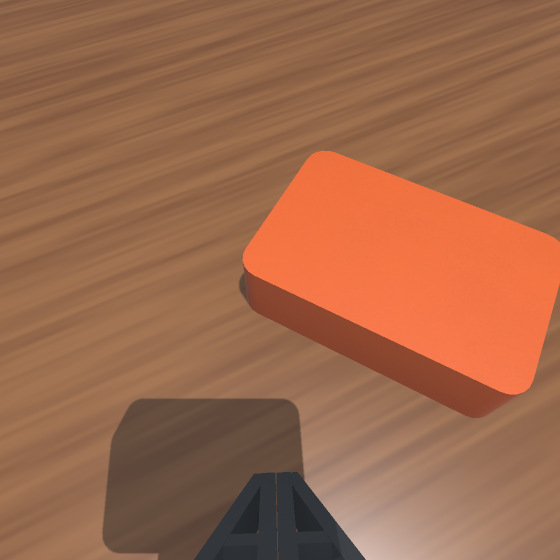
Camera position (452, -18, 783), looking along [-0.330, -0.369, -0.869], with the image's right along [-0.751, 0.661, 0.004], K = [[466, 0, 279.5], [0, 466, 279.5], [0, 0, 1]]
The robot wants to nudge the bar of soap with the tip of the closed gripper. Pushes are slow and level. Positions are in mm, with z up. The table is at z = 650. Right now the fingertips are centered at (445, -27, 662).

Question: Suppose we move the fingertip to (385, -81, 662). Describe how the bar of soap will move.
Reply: It slides, and turns clockwise by about 35° (seen from above).

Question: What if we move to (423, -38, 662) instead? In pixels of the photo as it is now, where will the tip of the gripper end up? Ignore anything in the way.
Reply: (313, 395)

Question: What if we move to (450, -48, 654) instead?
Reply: (210, 445)

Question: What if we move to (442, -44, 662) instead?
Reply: (242, 425)

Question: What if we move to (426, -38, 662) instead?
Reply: (303, 404)
